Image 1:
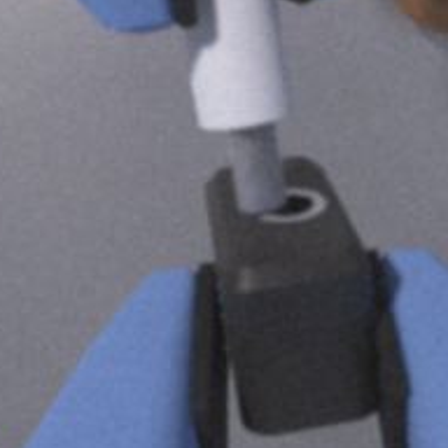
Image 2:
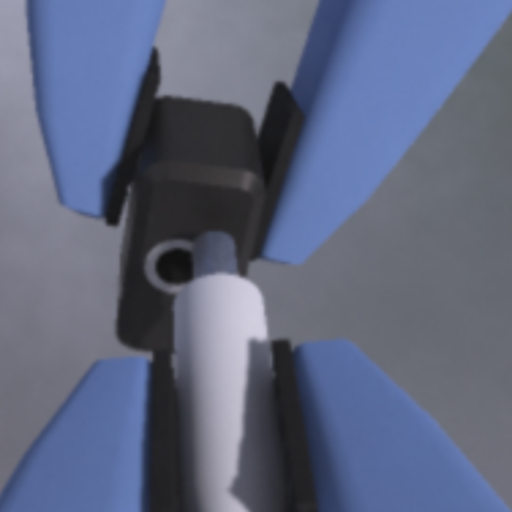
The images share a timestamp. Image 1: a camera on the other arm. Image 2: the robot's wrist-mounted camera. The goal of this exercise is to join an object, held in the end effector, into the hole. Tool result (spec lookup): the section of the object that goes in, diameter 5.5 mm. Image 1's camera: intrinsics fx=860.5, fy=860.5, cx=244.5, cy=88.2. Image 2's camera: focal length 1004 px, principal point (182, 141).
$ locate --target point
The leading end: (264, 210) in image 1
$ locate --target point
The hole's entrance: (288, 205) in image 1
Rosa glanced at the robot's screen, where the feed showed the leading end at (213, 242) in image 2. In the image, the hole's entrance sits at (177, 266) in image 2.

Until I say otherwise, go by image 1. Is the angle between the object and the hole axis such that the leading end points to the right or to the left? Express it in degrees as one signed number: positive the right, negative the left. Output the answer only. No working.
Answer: 3
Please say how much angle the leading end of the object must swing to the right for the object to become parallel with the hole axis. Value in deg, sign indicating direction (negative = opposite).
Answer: -3
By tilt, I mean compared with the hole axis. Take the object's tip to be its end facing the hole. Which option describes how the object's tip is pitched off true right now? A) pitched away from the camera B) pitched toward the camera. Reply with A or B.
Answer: B
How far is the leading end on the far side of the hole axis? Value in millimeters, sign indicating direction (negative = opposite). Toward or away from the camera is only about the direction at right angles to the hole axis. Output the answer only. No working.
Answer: -7
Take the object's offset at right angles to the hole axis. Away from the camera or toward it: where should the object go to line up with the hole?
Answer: Away from it
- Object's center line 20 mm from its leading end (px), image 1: (232, 35)
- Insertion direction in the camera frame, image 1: [0.12, 0.95, 0.30]
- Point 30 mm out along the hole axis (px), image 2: (181, 433)
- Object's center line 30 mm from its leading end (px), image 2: (229, 440)
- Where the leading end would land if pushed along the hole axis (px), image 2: (212, 229)
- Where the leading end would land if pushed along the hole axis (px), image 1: (268, 234)
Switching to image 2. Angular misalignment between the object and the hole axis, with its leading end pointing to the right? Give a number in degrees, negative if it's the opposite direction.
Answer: -1
